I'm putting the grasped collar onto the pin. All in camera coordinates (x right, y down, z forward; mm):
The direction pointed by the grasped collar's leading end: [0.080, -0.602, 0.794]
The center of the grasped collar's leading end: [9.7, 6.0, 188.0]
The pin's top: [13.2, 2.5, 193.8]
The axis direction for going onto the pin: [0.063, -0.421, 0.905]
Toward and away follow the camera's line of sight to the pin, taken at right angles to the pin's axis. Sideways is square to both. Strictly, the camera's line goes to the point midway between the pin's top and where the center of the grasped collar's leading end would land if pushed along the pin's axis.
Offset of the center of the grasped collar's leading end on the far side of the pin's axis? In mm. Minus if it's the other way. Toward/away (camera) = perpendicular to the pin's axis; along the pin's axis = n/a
0.8
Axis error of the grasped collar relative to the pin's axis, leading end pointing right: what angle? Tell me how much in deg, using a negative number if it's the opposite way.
1.1
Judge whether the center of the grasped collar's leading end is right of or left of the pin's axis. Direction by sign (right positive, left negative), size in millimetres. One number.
-3.1
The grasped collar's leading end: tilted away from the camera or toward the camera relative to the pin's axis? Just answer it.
toward
